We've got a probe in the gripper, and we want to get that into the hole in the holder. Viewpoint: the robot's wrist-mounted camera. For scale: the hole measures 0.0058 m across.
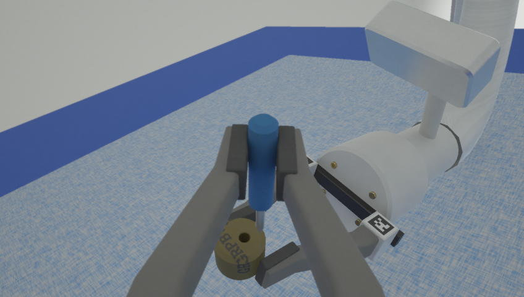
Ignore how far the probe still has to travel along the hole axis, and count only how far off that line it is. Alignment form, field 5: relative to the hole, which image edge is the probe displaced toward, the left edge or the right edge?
Right edge

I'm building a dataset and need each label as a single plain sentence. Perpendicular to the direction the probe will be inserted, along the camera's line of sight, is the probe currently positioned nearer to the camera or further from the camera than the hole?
It is positioned nearer to the camera.

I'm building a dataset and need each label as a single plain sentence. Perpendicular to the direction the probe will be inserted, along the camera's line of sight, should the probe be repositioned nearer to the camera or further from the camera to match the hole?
It should be repositioned further from the camera.
